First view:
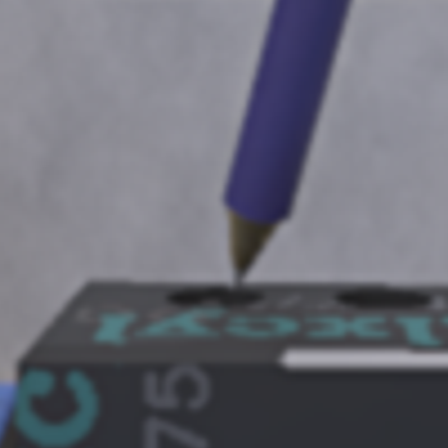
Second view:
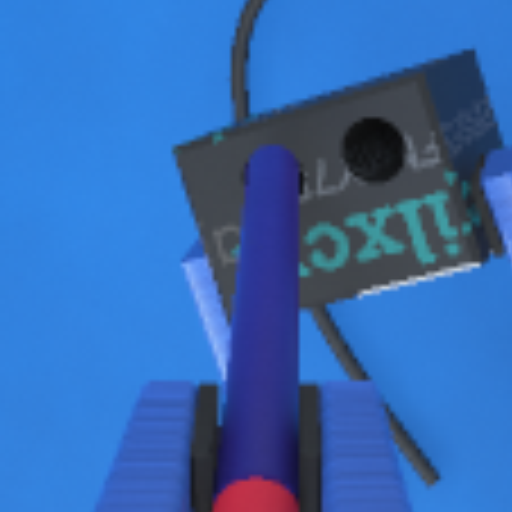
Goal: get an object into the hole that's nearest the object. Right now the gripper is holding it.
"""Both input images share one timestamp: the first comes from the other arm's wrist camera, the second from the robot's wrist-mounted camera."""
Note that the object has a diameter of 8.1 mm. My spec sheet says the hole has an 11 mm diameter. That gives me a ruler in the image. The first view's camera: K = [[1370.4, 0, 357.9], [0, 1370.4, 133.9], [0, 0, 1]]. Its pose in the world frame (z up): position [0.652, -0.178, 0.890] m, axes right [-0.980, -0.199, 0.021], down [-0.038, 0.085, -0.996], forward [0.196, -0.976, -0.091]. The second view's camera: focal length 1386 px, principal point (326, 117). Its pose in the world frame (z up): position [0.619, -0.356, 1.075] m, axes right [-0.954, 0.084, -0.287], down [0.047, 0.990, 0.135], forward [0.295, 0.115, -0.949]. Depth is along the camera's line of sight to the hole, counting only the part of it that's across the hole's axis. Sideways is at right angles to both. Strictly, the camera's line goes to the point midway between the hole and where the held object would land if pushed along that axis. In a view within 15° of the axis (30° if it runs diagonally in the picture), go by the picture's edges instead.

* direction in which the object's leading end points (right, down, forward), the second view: [-0.02, -0.29, 0.96]
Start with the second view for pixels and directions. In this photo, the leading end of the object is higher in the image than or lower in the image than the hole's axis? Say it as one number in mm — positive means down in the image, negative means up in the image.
-4.5
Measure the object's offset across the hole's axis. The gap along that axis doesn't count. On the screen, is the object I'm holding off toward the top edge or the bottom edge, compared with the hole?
top
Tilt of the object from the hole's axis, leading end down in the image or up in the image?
up
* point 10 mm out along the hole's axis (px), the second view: (253, 190)
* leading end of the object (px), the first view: (235, 286)
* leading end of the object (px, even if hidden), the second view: (273, 149)
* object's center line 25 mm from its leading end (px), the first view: (290, 82)
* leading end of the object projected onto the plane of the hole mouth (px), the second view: (274, 148)
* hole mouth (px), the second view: (273, 179)
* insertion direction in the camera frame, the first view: [-0.02, 1.00, 0.09]
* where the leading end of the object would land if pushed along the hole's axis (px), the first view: (235, 288)
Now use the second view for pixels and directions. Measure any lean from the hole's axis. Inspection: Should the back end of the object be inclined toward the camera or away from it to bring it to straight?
The back end should be inclined 12° away from the camera.
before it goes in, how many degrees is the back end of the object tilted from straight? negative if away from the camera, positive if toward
+12°
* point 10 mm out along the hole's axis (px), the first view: (216, 207)
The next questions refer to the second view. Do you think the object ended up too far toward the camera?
Yes
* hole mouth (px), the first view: (216, 297)
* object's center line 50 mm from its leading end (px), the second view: (268, 266)
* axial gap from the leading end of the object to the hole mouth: 0.3 mm
